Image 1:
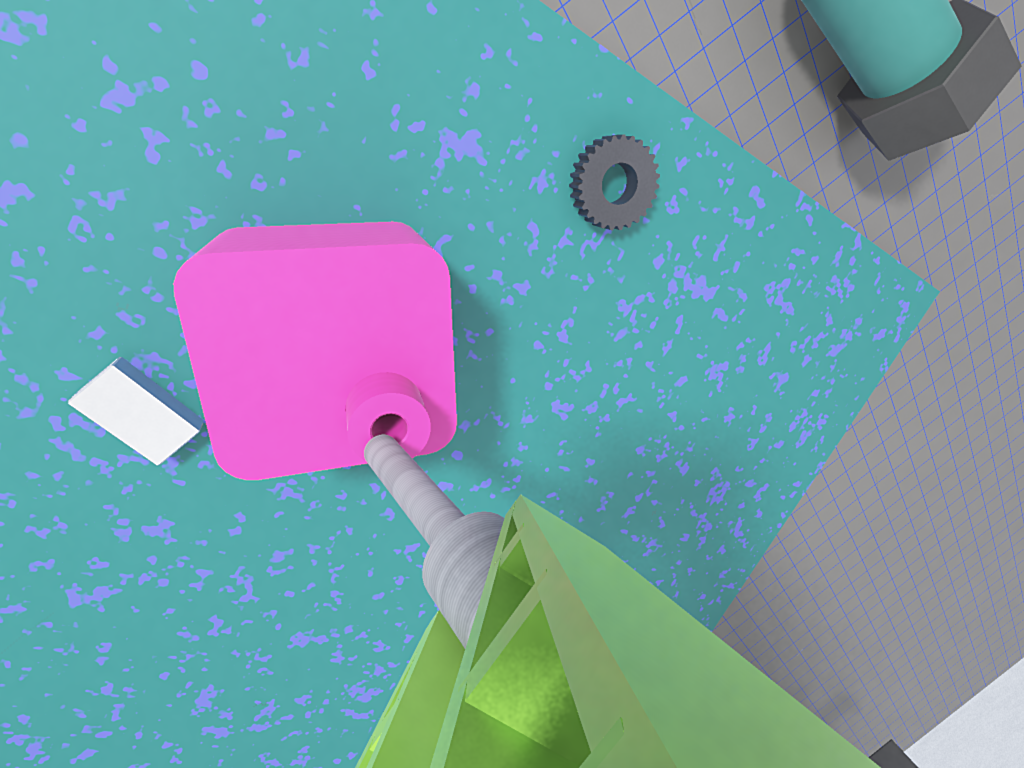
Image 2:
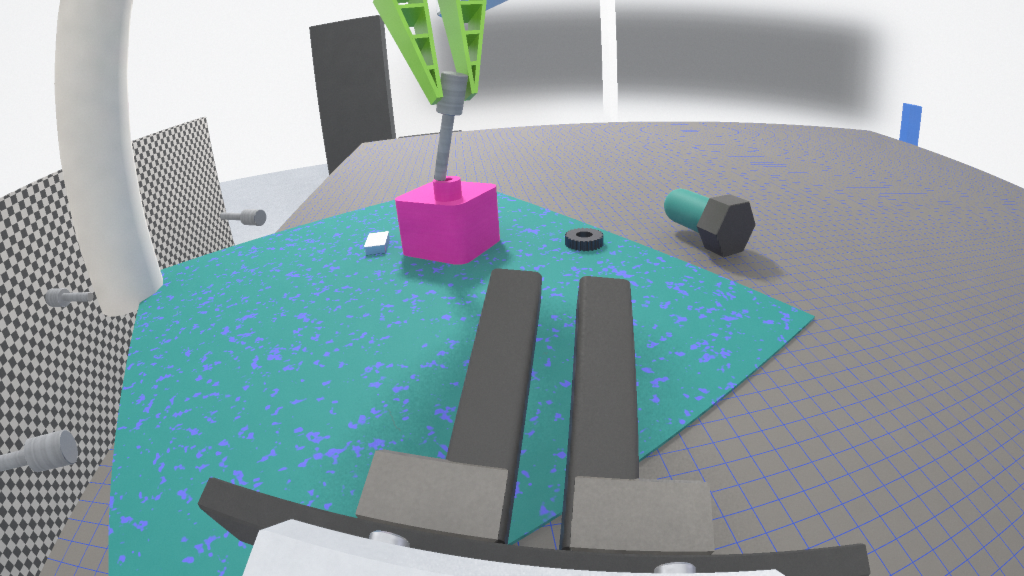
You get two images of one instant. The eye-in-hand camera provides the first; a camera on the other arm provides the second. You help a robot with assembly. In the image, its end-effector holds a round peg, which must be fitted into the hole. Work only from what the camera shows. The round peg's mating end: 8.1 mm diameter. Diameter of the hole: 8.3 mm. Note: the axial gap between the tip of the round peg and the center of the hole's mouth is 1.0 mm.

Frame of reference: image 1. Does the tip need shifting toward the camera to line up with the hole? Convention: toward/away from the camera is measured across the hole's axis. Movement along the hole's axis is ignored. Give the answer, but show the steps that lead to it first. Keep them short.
Image 1: tip at [380, 450], hole at [389, 430]
Image 2: tip at [439, 179], hole at [446, 179]
Let g be the gap along the axis, d the offset away from image 1's camera, and s the offset to the right in image 1
s ≈ -3.0 mm
In image 1 it looks 4.0 mm out along the axis: 0.46 g + 0.89 d + 0.02 s = 4.0
In image 2 it looks 0.6 mm out along the axis: 0.97 g - 0.2 d - 0.13 s = 0.6
Solving: g = 1.0 mm, d = 4.0 mm
Final answer: yes
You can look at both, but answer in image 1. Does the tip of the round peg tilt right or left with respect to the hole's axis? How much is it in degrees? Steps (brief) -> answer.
Tip at [380, 450]
50 mm back along its center line: [479, 568]
If it were straight, that would be at [407, 605]
The difference has a component of 78.0 px right
At about 6.46 px/mm, that's 78.0 / 6.46 = 12.1 mm
Its tail end leans asin(12.1 / 50) = 14° that way, so its tip points left
Final answer: left, 14°
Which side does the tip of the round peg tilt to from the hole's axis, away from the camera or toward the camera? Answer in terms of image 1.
away
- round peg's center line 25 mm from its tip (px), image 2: [444, 144]
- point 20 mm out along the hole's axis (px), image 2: [443, 150]
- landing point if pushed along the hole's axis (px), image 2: [439, 180]
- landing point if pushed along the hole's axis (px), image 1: [380, 448]
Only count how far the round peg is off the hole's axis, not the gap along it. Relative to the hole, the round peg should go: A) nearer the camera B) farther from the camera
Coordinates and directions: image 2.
B
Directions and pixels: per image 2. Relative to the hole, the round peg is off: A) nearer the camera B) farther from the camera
A
